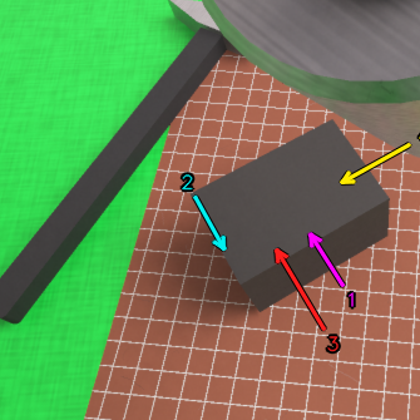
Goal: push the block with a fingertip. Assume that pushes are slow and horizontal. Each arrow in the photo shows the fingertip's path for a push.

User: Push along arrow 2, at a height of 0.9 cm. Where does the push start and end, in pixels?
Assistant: From (195, 197) to (223, 248)

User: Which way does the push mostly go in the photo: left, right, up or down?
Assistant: down

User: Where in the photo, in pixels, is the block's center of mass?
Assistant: (295, 216)

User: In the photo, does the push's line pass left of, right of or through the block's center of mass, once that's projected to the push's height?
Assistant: Left of it

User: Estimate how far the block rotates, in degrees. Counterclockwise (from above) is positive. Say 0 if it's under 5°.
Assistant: 19
